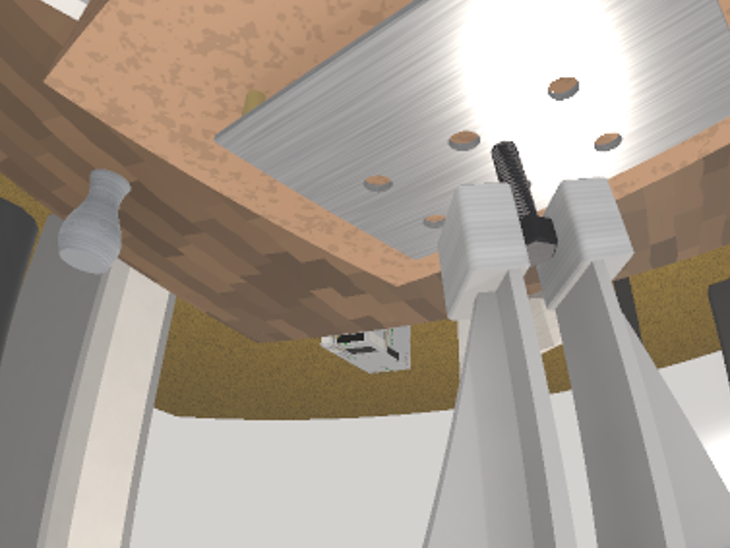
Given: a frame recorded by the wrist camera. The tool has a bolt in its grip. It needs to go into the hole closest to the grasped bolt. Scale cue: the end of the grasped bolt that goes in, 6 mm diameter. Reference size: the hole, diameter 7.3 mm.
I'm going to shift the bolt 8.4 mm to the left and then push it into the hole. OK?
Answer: No. Swing the bolt's rear end 5° to the left and 4° away from the viewer, pivoting on its tip. Then make that move, and push it straight in.
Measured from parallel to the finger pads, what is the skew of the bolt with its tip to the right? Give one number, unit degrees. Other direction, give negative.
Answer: 1
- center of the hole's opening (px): (464, 141)
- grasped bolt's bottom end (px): (503, 149)
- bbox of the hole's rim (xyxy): [448, 130, 480, 151]
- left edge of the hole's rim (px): (448, 143)
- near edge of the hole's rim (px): (462, 131)
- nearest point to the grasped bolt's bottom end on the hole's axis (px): (466, 156)
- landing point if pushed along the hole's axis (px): (501, 134)
